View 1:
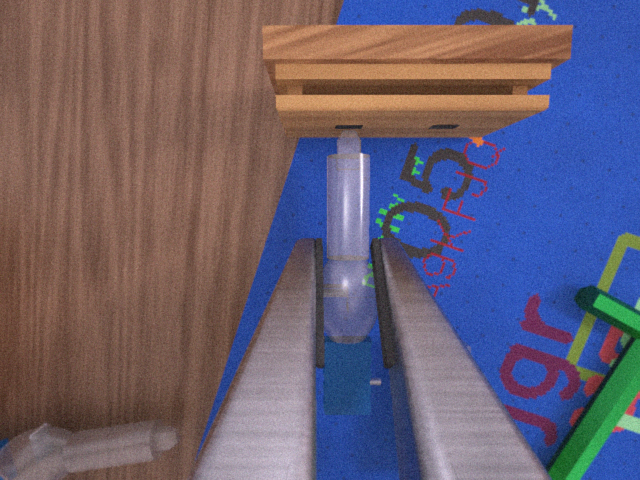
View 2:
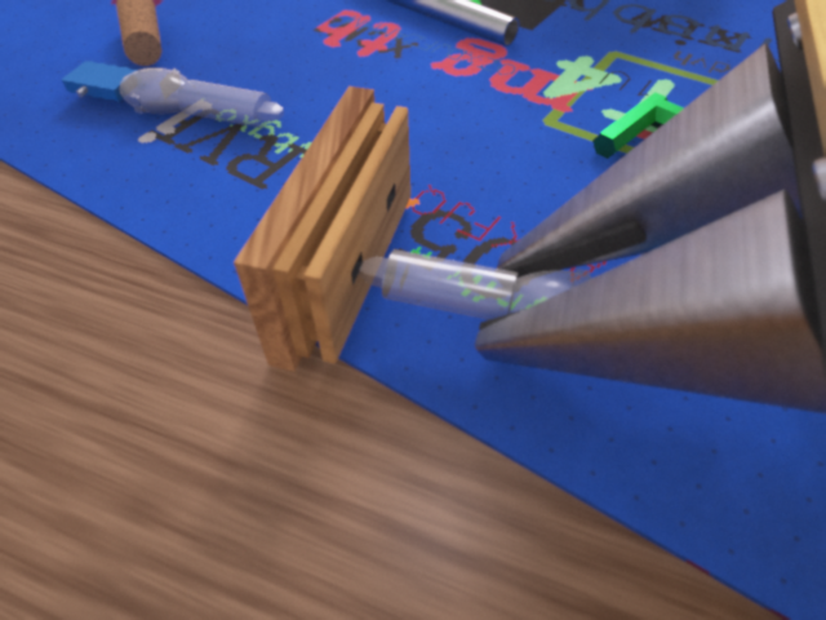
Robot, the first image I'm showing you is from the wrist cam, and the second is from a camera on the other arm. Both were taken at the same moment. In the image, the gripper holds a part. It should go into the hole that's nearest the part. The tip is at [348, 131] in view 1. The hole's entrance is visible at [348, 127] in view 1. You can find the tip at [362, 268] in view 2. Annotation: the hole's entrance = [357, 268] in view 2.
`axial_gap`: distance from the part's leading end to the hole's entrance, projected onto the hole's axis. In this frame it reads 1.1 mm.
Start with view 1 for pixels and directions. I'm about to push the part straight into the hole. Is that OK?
Yes. It's lined up and straight, so guide it straight in.
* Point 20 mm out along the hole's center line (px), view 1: [348, 212]
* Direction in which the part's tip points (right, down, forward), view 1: [0.00, -1.00, -0.09]
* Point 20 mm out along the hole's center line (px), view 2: [455, 287]
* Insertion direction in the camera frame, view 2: [-0.96, -0.20, 0.20]
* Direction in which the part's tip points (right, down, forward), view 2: [-0.96, -0.20, 0.20]
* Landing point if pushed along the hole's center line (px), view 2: [357, 267]
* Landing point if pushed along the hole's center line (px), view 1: [348, 126]
